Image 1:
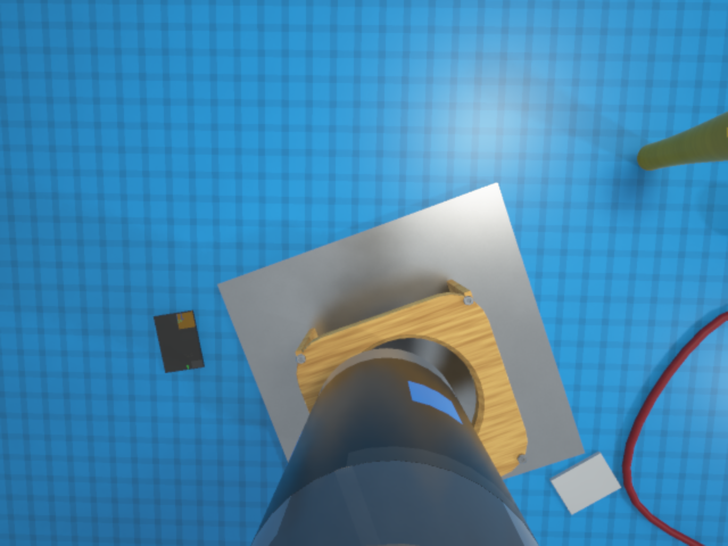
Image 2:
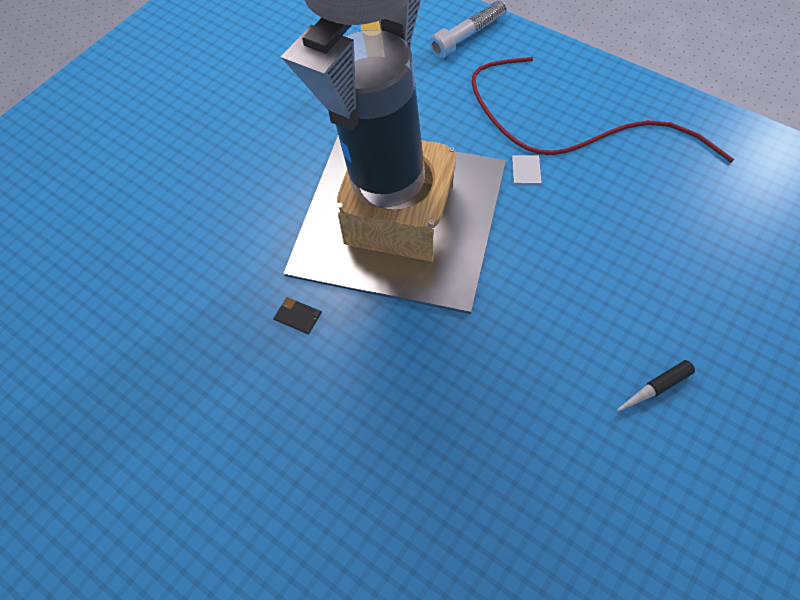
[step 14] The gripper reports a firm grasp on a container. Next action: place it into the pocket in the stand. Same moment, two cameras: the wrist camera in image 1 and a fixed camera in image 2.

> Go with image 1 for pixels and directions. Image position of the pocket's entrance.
(410, 406)
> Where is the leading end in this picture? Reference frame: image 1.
(386, 418)
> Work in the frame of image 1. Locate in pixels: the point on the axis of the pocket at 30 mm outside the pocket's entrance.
(418, 442)
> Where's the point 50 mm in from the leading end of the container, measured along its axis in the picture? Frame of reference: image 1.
(389, 486)
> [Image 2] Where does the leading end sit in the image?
(388, 179)
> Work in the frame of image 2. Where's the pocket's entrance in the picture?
(395, 177)
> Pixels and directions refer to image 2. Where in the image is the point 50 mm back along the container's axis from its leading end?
(379, 133)
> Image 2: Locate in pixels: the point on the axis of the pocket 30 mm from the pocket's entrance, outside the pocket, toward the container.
(394, 152)
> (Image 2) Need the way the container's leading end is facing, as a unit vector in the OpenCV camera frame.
[0.11, 0.51, 0.86]
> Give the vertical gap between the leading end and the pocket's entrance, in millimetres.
10.0 mm
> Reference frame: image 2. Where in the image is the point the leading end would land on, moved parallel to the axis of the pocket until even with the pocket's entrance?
(388, 187)
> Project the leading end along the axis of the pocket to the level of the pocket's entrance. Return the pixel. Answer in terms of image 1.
(385, 407)
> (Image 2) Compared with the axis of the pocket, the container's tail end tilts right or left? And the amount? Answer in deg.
Left, 4 degrees
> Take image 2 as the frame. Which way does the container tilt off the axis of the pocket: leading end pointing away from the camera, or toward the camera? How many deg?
Toward, 1 degree
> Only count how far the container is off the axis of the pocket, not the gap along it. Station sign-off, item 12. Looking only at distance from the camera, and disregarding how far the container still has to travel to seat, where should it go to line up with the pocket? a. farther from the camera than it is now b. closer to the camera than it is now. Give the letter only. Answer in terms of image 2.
a
